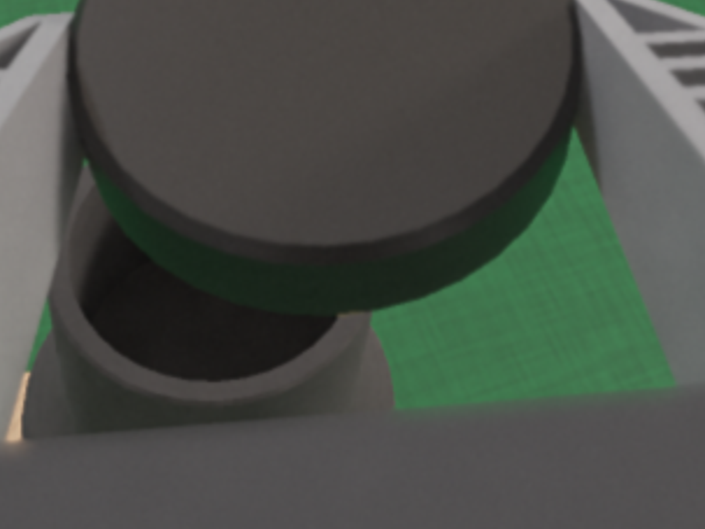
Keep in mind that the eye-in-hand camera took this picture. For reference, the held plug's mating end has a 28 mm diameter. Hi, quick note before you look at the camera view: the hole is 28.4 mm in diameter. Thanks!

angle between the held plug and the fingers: 56 degrees
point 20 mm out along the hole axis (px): [218, 135]
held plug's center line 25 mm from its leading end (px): [327, 31]
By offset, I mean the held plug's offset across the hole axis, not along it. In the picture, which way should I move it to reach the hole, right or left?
left
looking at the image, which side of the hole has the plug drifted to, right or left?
right
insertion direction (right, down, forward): [-0.15, 0.60, 0.78]
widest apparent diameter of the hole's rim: 291 px
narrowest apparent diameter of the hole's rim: 251 px
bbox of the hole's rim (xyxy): [68, 129, 359, 381]
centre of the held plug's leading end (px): [337, 203]
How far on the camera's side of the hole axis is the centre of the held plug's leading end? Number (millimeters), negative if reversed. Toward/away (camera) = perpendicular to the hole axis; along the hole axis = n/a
+3.8
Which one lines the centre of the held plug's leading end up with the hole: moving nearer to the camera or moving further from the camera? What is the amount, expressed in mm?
further, 3.8 mm
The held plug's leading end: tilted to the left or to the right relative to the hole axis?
right
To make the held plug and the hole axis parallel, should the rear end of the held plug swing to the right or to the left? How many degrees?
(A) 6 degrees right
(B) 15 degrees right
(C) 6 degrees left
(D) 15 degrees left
A
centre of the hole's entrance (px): [216, 248]
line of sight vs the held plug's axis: 31 degrees
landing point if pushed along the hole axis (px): [325, 289]
